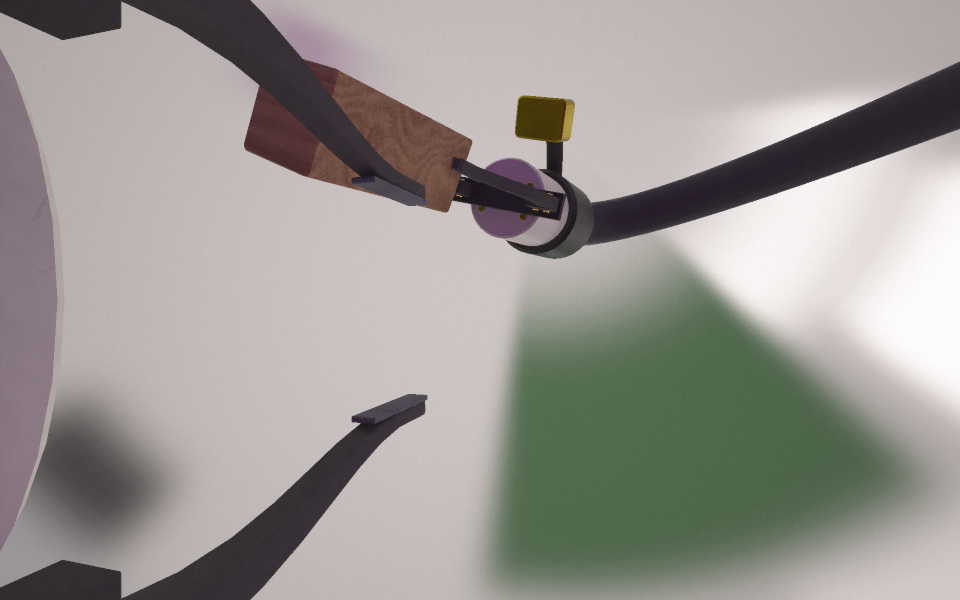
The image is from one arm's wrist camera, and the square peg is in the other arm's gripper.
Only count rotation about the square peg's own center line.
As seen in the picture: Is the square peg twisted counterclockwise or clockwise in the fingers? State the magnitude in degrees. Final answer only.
clockwise, 9°

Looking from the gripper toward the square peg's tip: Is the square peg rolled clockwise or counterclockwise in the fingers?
counterclockwise

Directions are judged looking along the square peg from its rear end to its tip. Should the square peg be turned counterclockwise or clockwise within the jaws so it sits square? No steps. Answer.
clockwise
